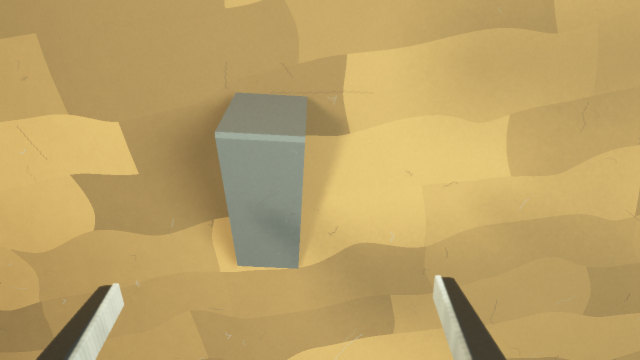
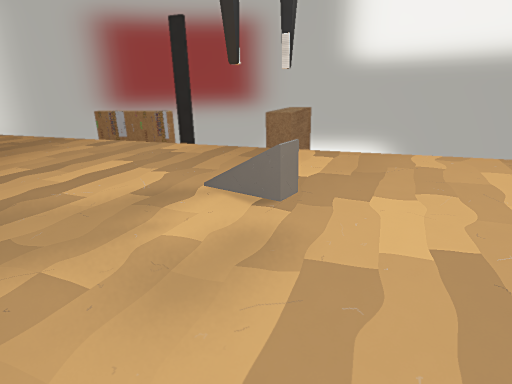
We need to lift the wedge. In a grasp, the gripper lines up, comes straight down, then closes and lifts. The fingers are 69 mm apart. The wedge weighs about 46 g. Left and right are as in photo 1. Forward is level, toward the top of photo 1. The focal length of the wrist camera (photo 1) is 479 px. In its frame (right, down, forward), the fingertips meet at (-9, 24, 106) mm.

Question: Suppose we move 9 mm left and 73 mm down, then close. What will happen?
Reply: It's held firmly, and lifts cleanly.

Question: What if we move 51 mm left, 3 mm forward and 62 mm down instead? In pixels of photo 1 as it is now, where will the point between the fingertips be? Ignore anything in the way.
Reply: (136, 163)
